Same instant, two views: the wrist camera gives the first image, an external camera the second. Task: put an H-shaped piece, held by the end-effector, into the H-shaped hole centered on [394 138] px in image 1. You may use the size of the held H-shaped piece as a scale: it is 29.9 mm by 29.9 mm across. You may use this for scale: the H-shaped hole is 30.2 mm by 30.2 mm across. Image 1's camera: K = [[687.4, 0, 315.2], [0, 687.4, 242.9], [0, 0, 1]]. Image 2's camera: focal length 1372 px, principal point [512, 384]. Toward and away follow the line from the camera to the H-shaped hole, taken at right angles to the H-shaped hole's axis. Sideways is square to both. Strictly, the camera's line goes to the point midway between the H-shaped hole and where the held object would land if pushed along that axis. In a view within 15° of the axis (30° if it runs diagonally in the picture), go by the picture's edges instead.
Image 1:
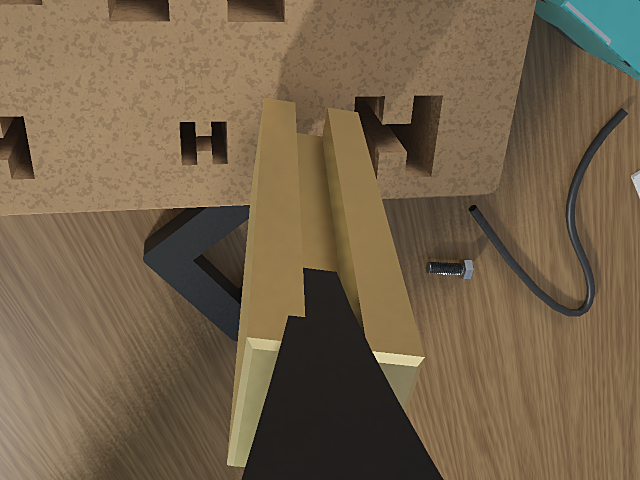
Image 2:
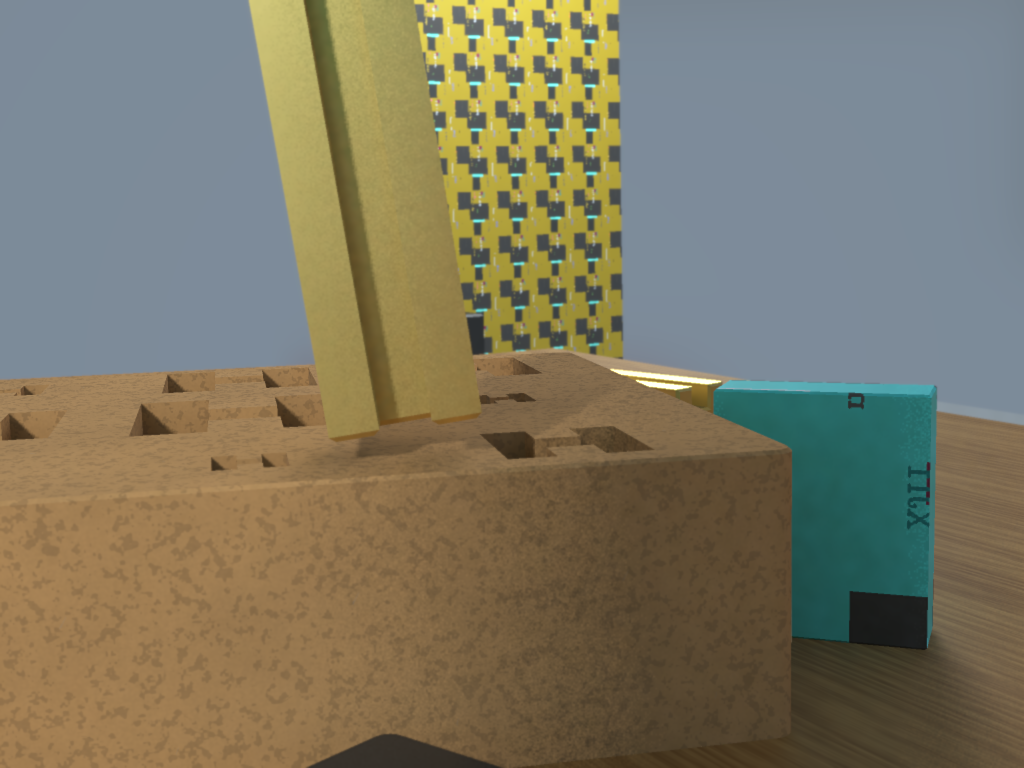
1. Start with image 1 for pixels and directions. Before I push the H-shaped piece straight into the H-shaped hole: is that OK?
Not yet. Tilt the H-shaped piece's tail end 6° right and 4° farther from the camera, pivoting on its tip. Turn it 7° counterclockwise, as seen from its tail end. Move the H-shaped piece 27.9 mm right and 17.2 mm farther from the camera. Then guide it straight in.
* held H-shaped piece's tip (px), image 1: [303, 147]
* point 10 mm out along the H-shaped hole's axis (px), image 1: [403, 150]
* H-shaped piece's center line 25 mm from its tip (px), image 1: [305, 180]
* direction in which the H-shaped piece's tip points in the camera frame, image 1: [-0.04, -0.51, 0.86]
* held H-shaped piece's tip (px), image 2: [406, 418]
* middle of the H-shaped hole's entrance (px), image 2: [563, 441]
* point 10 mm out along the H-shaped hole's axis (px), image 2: [562, 394]
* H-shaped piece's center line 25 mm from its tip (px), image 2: [385, 297]
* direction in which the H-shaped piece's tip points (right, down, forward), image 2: [0.16, 0.98, 0.16]
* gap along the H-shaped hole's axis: 6.8 mm
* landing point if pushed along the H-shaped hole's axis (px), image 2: [407, 450]
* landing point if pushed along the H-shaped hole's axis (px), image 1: [300, 139]
